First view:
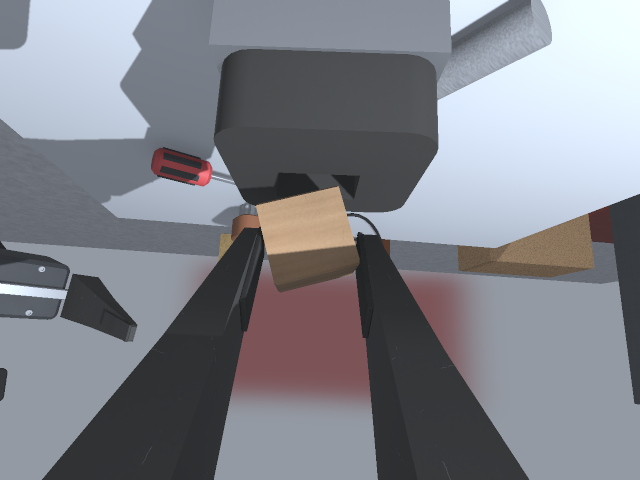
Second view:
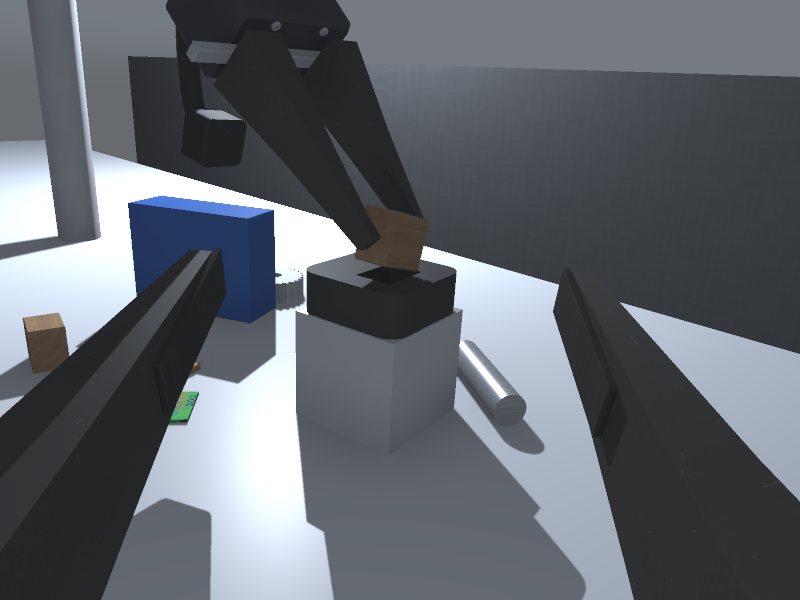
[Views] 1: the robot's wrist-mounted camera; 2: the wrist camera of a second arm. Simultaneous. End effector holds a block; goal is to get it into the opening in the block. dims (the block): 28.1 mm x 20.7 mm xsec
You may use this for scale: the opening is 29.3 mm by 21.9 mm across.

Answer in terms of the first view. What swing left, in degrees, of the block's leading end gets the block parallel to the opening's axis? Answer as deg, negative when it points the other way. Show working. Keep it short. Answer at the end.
Leading end at [297, 204]
20 mm back along its center line: [311, 258]
If it were straight, that would be at [294, 259]
The difference has a component of 16.9 px right
At about 2.91 px/mm, that's 16.9 / 2.91 = 5.8 mm
Its rear end leans asin(5.8 / 20) = 17° that way, so its leading end points left
Answer: -17
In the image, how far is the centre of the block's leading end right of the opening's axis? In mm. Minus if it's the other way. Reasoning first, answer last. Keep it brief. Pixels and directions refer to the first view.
Leading end at [297, 204], opening at [315, 186]
Gap along the axis ≈ 6.0 mm
Pushed straight in, it lands at [298, 188]
Its miss has a component of 16.5 px left
Scale that way ≈ 2.81 px/mm
Offset = 16.5 / 2.81 = 5.9 mm
Answer: -5.9
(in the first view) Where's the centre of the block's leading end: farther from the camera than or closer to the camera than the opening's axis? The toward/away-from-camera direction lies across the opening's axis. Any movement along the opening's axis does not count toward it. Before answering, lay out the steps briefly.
The first view: leading end at [297, 204], opening at [315, 186]
The second view: leading end at [386, 265], opening at [389, 273]
Let g be the gap along the axis, d the offset away from the first view's camera, and s the offset to the right in the first view
s ≈ -5.9 mm
In the first view it looks 6.5 mm out along the axis: 0.93 g + 0.38 d + 0.01 s = 6.5
In the second view it looks -1.8 mm across the axis (right is positive): 0.78 d + 0.62 s = -1.8
Solving: g = 6.1 mm, d = 2.4 mm
Answer: farther
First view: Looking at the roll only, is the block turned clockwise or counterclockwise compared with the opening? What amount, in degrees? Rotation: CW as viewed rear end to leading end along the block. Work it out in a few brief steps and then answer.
Across its leading end, its midline runs from [260, 213] to [334, 196]
Matched to the opening, that would run from [260, 213] to [334, 195]
So it's rolled about 2° clockwise
Answer: clockwise, 2 deg
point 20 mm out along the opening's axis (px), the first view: [312, 241]
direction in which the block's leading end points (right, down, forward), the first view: [-0.25, -0.95, 0.21]
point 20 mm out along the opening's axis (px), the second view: [391, 236]
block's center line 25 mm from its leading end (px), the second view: [397, 217]
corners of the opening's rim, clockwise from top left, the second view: [355, 274], [389, 263], [422, 271], [389, 284]
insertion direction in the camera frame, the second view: [-0.05, 0.94, 0.33]
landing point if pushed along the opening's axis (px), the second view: [385, 276]
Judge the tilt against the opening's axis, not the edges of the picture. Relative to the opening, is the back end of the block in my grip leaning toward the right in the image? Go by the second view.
Yes
